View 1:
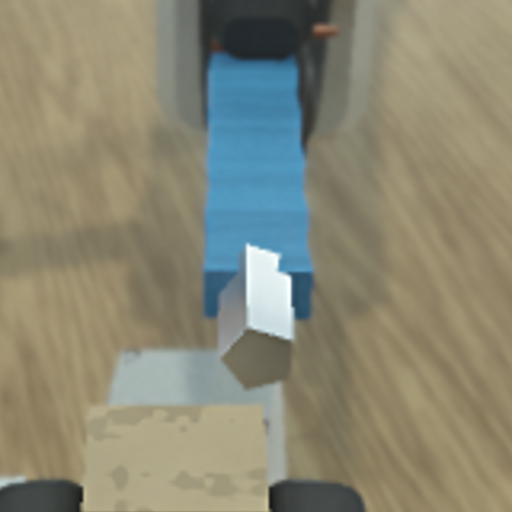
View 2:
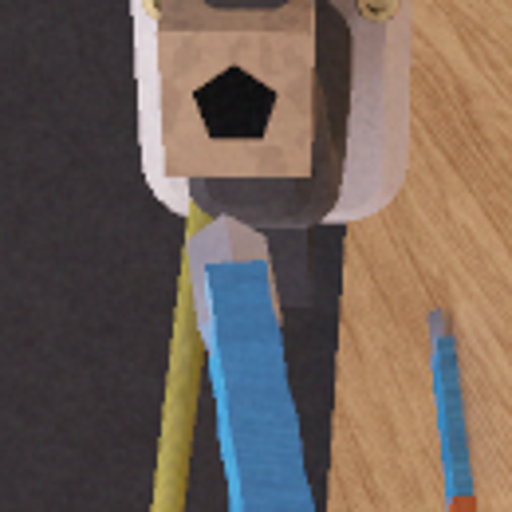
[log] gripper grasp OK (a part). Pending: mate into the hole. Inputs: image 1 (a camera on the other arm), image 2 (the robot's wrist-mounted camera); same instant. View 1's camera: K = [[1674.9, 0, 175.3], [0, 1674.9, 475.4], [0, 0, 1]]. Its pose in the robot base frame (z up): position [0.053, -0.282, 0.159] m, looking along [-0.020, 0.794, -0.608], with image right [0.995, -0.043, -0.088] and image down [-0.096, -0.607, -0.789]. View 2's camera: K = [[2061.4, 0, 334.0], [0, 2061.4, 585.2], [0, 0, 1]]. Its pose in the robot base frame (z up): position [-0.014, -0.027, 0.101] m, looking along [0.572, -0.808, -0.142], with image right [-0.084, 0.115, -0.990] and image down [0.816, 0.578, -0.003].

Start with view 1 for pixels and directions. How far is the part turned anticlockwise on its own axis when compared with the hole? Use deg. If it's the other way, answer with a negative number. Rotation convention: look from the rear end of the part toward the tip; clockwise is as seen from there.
0

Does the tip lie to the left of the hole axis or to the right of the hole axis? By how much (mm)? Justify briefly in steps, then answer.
Tip at (259, 359), hole at (175, 466)
Gap along the axis ≈ 11.5 mm
Pushed straight in, it lands at (264, 461)
Its miss has a component of 89.2 px to the right
Scale that way ≈ 13.65 px/mm
Offset = 89.2 / 13.65 = 6.5 mm
=> Right, 6.5 mm

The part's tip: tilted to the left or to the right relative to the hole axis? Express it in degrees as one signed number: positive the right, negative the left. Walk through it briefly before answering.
Tip at (259, 359)
50 mm back along its center line: (252, 94)
If it were straight, that would be at (241, 34)
The difference has a component of 10.8 px to the right
At about 9.93 px/mm, that's 10.8 / 9.93 = 1.1 mm
Its rear end leans asin(1.1 / 50) = 1° that way, so its tip points to the left
=> -1

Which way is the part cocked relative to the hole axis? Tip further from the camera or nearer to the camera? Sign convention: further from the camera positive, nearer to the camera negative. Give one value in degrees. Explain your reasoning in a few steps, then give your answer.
Tip at (259, 359)
50 mm back along its center line: (252, 94)
If it were straight, that would be at (241, 34)
The difference has a component of 57.5 px further from the camera
At about 8.81 px/mm, that's 57.5 / 8.81 = 6.5 mm
Its rear end leans asin(6.5 / 50) = 7° that way, so its tip points nearer to the camera
=> -7
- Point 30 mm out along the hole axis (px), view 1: (175, 225)
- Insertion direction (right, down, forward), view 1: [0.00, 0.70, -0.72]
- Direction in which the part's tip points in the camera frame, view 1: [-0.03, 0.60, -0.80]
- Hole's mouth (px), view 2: (235, 106)
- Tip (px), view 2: (225, 248)
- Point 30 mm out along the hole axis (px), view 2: (217, 294)
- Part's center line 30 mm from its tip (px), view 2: (264, 475)
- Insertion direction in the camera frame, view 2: [0.00, -0.62, 0.79]
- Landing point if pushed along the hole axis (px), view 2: (231, 179)
